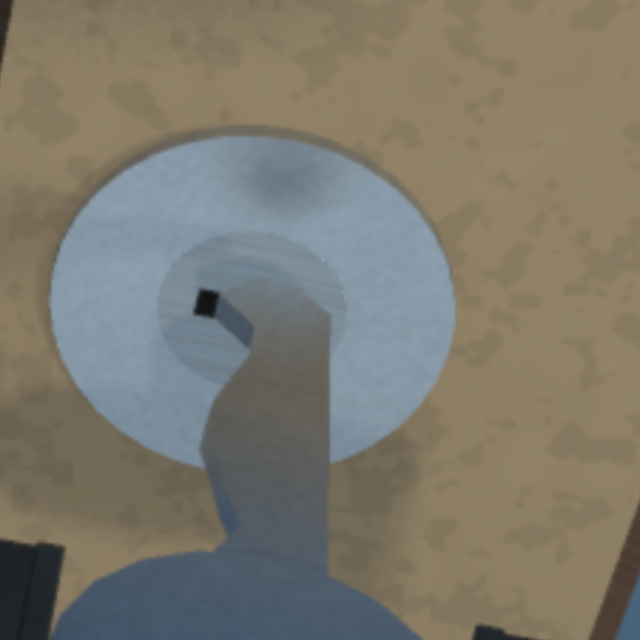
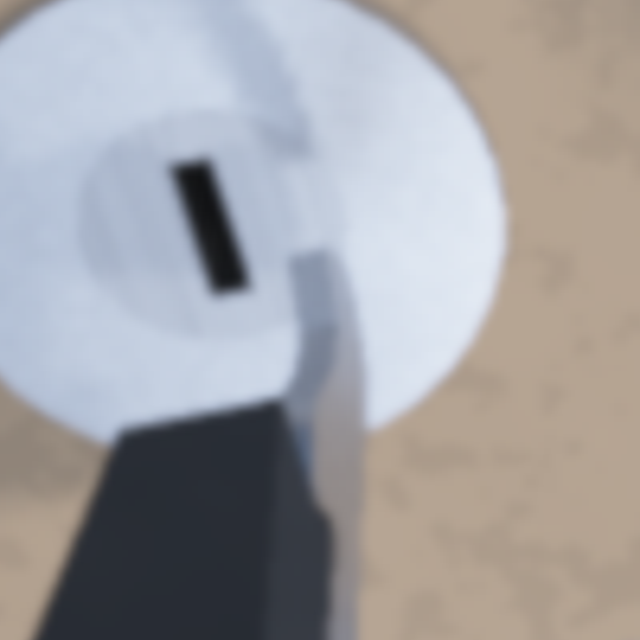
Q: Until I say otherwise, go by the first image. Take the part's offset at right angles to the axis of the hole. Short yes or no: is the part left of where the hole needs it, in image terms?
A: No

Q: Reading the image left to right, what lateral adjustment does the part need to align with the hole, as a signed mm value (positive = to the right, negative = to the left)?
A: -1 mm

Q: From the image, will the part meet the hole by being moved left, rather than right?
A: Yes

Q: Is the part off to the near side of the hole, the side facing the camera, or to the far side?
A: near
